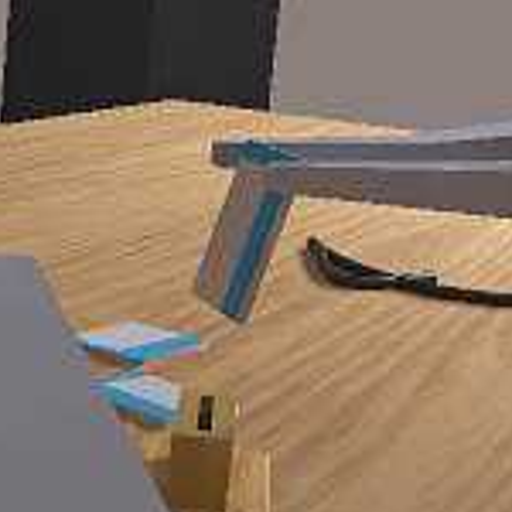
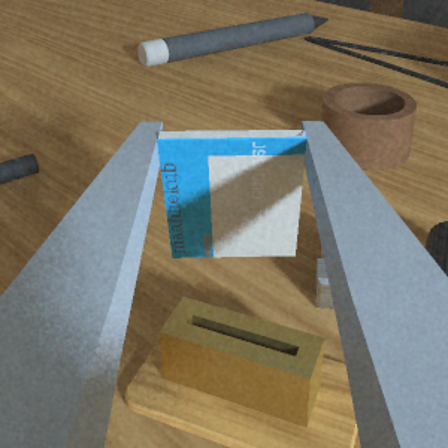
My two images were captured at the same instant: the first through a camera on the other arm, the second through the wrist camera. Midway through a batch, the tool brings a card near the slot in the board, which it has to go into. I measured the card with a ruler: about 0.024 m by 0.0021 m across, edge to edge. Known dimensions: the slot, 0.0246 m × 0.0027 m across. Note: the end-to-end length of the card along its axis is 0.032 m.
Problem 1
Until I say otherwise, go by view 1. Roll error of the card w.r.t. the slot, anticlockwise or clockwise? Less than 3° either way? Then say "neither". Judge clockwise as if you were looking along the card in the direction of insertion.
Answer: Anticlockwise
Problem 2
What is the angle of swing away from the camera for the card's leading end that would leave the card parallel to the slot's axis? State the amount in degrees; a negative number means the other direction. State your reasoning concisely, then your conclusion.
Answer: If it were straight, the card would be seen about 78° from end-on
It's seen about 83° from end-on
Its back end leans 83 - 78 = 5° further from the camera, so its leading end points nearer to the camera
Final answer: 5
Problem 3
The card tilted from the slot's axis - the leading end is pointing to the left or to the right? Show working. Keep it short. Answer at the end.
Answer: Leading end at x=216, y=308
30 mm back along its center line: x=272, y=159
If it were straight, that would be at x=232, y=151
The difference has a component of 41.2 px to the right
At about 5.4 px/mm, that's 41.2 / 5.4 = 7.6 mm
Its back end leans asin(7.6 / 30) = 15° that way, so its leading end points to the left
Final answer: Left
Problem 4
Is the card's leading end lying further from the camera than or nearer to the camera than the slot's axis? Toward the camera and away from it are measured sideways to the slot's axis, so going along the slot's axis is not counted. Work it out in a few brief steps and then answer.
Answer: View 1: leading end at x=216, y=308, slot at x=205, y=412
View 2: leading end at x=234, y=253, slot at x=241, y=334
Let g be the gap along the axis, d the offset away from view 1's camera, and s the offset to the right in view 1
s ≈ 0.0 mm
In view 1 it looks 19.7 mm out along the axis: 0.96 g + 0.27 d = 19.7
In view 2 it looks -1.6 mm across the axis (right is positive): 0.93 d - 0.36 s = -1.6
Solving: g = 21.0 mm, d = -1.7 mm
Final answer: Nearer
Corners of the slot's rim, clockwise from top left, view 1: x=201, y=395, x=214, y=396, x=210, y=431, x=196, y=430
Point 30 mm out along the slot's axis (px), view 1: x=221, y=259
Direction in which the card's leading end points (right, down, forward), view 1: [-0.34, 0.93, 0.10]
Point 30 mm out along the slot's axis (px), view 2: x=242, y=216
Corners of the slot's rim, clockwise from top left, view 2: x=191, y=314, x=299, y=346, x=295, y=356, x=186, y=323
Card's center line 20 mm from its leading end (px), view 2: x=233, y=184
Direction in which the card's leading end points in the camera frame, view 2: [-0.01, 0.76, 0.64]
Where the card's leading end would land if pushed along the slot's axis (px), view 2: x=234, y=332
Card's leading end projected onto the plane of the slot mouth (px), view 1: x=205, y=415
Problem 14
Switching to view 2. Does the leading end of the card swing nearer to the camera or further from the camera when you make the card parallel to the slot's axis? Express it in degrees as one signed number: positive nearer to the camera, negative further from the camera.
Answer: 16
